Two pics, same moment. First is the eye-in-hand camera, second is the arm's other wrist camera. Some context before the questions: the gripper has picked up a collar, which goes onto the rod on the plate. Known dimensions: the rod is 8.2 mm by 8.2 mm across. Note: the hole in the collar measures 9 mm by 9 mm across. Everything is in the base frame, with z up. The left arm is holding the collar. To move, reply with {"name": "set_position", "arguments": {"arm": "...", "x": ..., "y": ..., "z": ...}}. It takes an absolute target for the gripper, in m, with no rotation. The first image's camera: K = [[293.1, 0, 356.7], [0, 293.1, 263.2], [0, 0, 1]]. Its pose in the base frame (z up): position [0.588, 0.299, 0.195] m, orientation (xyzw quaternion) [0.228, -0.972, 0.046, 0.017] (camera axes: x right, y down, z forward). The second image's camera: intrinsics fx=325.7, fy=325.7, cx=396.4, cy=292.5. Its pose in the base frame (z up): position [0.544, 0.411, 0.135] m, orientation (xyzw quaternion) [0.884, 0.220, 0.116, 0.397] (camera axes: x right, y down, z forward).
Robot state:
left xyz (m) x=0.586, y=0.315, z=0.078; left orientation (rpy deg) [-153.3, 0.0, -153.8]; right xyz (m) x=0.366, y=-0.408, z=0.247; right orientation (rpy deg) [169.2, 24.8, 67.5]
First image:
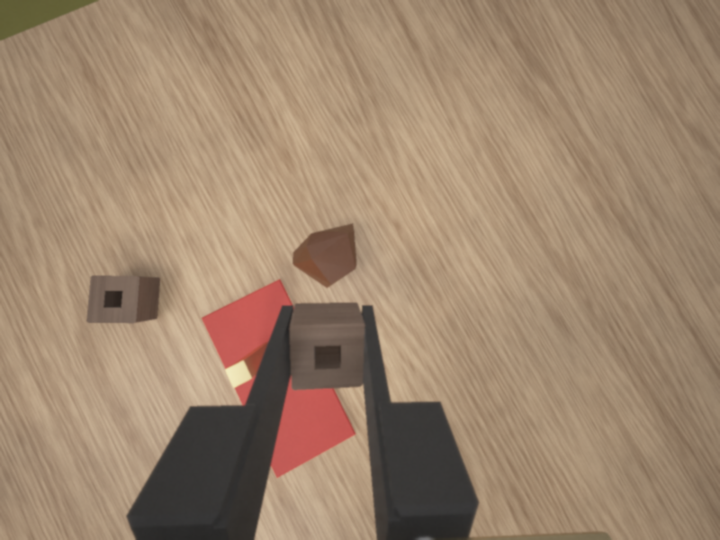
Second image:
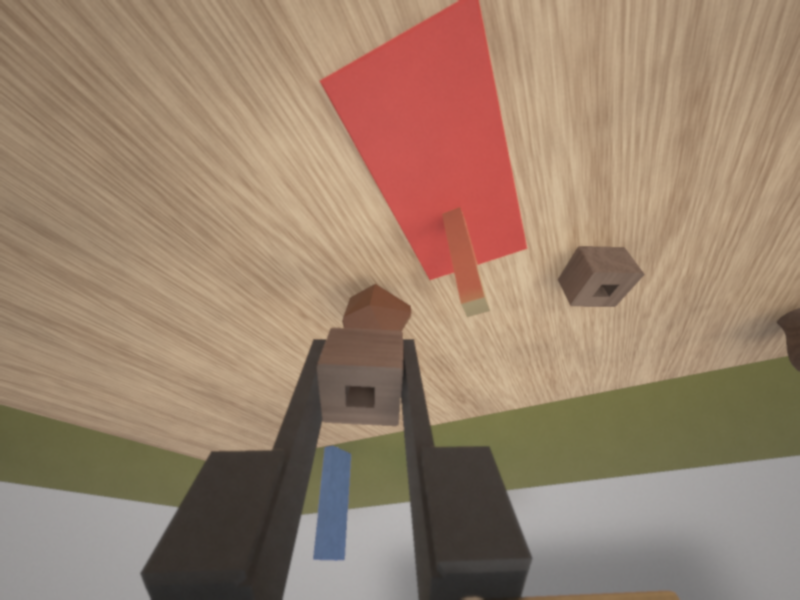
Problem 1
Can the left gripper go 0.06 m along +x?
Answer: {"name": "set_position", "arguments": {"arm": "left", "x": 0.646, "y": 0.315, "z": 0.078}}
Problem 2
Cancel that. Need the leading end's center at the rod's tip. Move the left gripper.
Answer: {"name": "set_position", "arguments": {"arm": "left", "x": 0.611, "y": 0.348, "z": 0.070}}
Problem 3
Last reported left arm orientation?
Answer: [-153.3, 0.0, -153.8]
